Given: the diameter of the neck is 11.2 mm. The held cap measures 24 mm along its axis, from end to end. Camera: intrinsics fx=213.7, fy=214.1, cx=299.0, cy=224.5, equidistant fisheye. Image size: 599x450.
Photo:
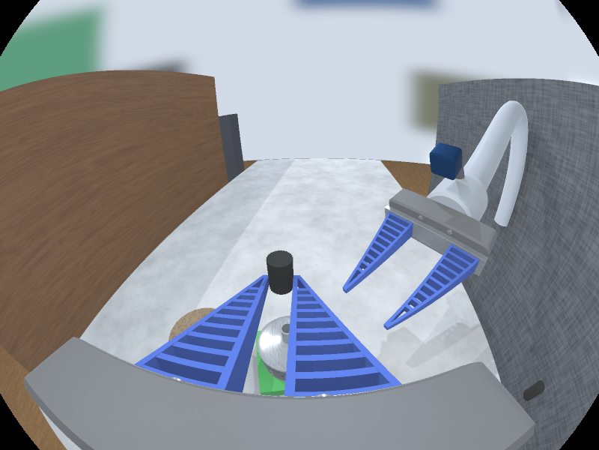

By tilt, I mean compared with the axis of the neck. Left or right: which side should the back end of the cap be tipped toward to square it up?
Left
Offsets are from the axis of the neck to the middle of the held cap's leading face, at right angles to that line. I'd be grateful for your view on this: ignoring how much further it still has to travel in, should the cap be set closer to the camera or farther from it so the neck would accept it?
closer
